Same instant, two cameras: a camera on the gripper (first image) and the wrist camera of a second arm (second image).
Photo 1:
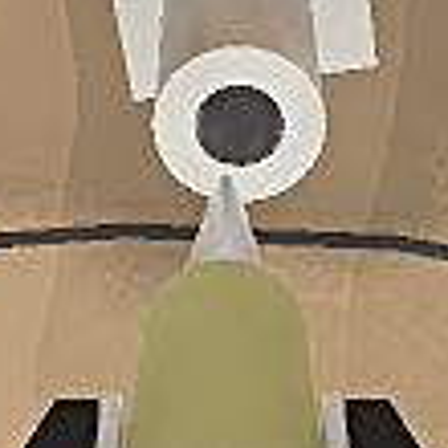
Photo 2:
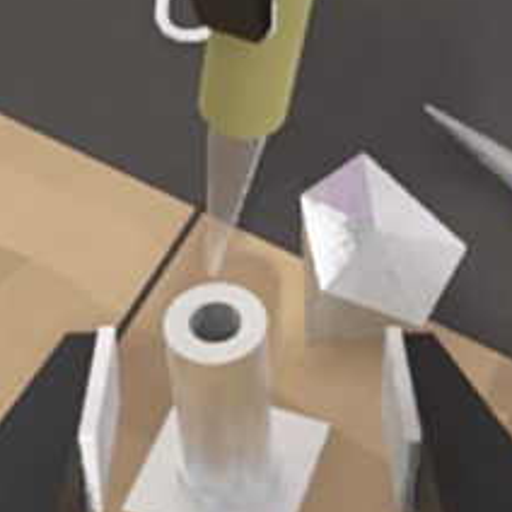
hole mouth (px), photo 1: (239, 126)
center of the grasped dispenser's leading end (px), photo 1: (226, 184)
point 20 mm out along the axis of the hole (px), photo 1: (240, 200)
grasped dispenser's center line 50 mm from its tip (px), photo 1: (224, 339)
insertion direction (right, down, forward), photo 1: [0.00, -0.50, 0.87]
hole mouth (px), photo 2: (215, 322)
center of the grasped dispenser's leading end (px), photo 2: (211, 272)
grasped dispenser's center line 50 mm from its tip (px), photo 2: (242, 103)
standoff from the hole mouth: 13.9 mm
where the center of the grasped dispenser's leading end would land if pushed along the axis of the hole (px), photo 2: (215, 315)
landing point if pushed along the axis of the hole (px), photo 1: (225, 133)
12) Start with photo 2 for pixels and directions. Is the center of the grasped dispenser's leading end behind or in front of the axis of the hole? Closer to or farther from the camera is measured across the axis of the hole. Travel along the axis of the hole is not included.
behind
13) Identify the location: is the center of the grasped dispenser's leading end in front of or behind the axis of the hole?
behind
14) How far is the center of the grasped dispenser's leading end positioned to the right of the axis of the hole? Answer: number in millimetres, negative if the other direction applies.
0.2
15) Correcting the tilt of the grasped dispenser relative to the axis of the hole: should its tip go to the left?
no
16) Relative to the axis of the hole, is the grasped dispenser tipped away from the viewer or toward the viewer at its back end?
toward
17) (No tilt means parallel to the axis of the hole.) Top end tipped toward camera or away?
toward
